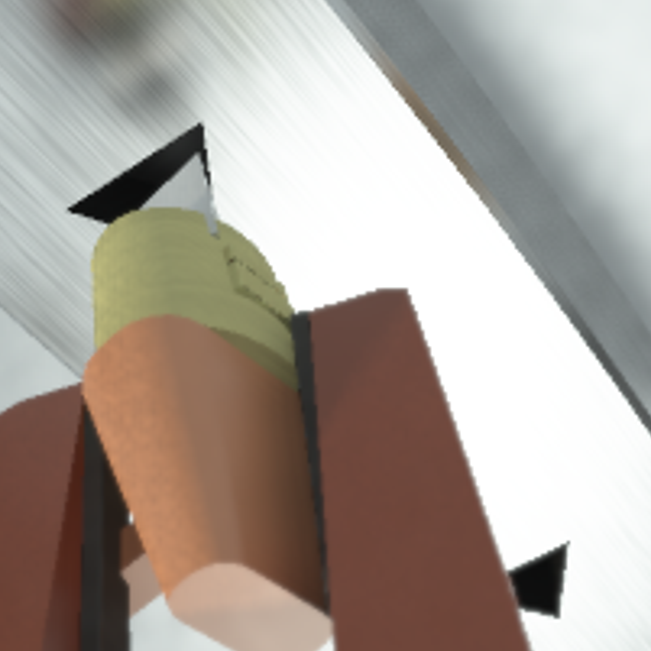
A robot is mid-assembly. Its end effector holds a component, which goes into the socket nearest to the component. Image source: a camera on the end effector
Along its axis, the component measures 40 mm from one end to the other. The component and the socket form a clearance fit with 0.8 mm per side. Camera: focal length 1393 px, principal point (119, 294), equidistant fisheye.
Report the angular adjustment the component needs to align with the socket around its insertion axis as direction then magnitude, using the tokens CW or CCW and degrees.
CW 8
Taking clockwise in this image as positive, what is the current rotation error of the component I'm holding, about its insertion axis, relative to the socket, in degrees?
-8°
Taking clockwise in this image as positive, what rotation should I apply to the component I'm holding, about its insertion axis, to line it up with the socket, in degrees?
+8°
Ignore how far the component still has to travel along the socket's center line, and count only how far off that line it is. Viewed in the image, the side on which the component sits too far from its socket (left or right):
Right
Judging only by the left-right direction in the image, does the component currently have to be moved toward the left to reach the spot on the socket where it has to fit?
Yes
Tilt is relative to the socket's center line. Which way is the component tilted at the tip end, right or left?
Left
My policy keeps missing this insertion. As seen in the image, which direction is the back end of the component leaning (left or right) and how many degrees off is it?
Right, 5 degrees
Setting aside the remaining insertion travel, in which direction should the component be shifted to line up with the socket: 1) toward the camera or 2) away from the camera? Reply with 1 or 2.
2
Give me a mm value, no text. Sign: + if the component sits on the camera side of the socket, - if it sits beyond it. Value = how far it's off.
3.7
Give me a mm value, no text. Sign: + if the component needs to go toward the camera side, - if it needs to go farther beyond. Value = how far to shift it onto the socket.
-3.7
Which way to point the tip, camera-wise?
Toward the camera.
